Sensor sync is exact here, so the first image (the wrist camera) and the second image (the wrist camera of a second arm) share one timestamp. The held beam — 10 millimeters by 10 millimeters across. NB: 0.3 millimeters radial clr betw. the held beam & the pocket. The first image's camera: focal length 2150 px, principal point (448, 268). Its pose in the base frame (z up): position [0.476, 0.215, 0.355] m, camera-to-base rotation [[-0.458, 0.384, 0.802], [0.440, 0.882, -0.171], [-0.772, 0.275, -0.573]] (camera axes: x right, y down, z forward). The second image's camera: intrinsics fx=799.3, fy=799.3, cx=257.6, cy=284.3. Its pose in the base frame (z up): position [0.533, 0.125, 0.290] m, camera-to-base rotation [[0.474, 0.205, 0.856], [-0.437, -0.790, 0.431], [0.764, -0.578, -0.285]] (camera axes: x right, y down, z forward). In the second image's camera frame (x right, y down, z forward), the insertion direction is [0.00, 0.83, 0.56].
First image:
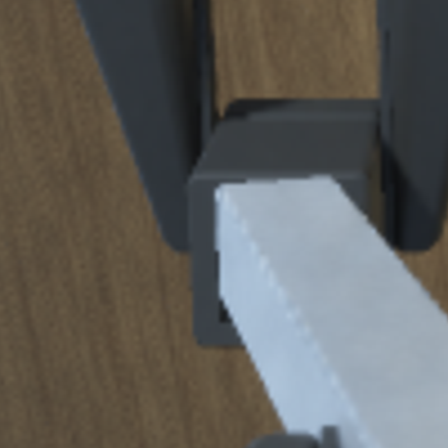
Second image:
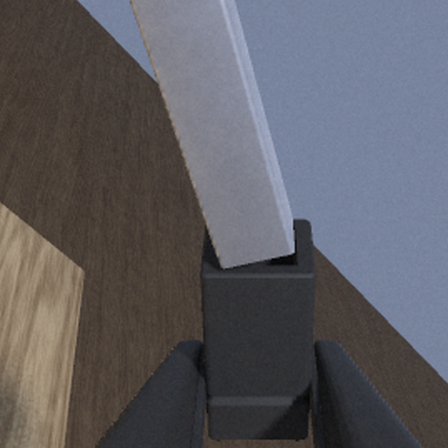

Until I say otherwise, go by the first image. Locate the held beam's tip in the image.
(278, 239)
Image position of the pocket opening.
(280, 262)
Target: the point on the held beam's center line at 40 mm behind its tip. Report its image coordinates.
(377, 393)
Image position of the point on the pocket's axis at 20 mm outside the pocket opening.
(257, 337)
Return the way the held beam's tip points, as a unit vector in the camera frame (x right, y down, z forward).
[-0.24, -0.26, 0.94]
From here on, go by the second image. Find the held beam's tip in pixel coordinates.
(257, 241)
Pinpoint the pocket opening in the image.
(258, 244)
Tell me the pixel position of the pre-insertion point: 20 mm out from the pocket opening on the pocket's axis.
(258, 107)
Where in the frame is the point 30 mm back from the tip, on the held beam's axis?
(191, 22)
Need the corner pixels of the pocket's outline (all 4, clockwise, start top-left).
(221, 225), (294, 225), (297, 265), (218, 265)
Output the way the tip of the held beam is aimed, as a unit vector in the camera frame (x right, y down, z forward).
[0.25, 0.79, 0.56]
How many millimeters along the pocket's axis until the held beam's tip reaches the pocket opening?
2 mm
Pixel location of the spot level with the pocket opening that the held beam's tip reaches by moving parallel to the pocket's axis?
(257, 255)
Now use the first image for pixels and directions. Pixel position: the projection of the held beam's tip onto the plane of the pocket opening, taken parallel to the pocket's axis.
(280, 232)
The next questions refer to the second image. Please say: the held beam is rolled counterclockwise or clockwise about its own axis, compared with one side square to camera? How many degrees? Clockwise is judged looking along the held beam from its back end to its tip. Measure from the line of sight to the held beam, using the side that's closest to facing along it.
Clockwise, 9 degrees
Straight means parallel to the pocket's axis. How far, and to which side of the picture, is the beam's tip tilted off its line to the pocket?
14° to the right
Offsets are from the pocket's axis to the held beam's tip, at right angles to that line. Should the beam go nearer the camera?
No
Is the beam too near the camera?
Yes
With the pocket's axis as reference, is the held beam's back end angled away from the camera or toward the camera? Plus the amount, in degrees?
Toward, 1 degree
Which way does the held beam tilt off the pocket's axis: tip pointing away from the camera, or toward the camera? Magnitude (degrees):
Away, 1 degree
